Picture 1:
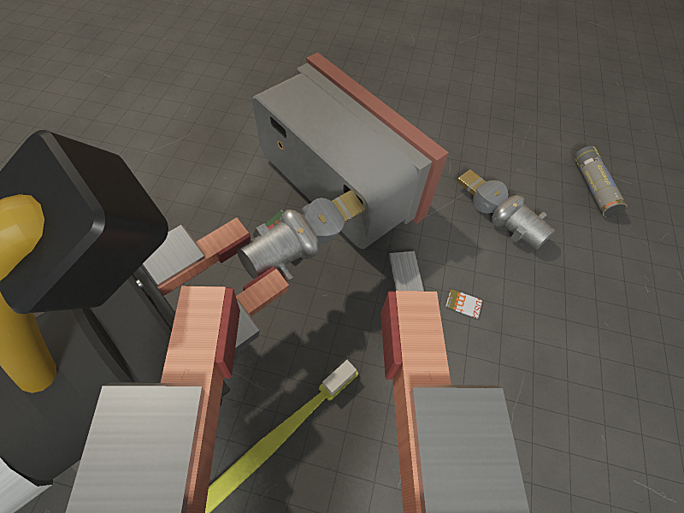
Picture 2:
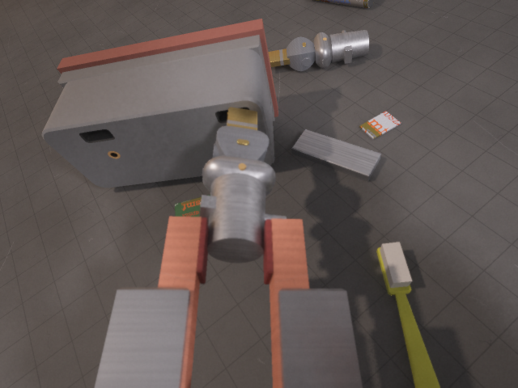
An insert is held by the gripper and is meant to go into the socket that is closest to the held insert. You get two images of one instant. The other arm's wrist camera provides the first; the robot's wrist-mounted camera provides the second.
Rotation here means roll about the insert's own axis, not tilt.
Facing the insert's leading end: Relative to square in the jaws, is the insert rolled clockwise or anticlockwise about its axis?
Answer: anticlockwise
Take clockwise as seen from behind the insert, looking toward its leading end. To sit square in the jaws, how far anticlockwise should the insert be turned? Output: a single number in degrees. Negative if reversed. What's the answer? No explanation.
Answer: 7
